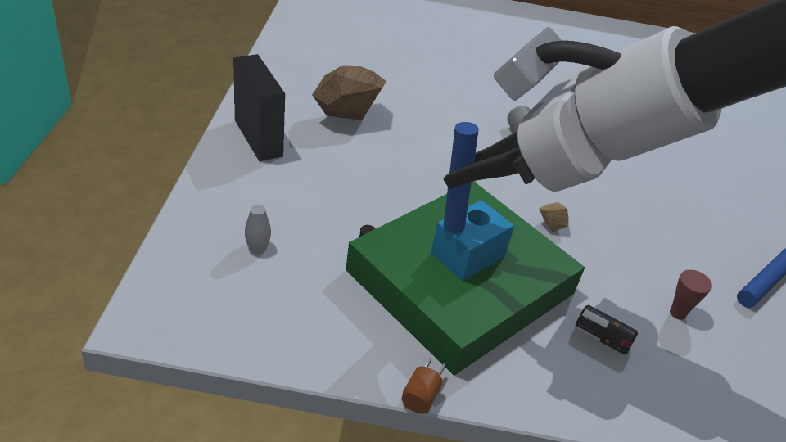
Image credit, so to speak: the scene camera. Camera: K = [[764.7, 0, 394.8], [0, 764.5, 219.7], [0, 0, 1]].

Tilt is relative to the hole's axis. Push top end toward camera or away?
toward
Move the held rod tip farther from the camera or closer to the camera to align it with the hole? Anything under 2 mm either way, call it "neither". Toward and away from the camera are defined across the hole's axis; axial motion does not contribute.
farther
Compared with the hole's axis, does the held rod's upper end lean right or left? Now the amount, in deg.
left, 4.7 degrees
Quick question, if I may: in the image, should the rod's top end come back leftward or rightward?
It should come back 4.7° rightward.
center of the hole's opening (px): [478, 217]
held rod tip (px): [454, 226]
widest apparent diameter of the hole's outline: 23 px
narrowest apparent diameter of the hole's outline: 15 px
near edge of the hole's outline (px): [476, 225]
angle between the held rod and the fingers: 47.4 degrees
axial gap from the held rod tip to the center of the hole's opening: 0.0019 m
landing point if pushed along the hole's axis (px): [453, 227]
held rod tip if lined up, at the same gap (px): [479, 216]
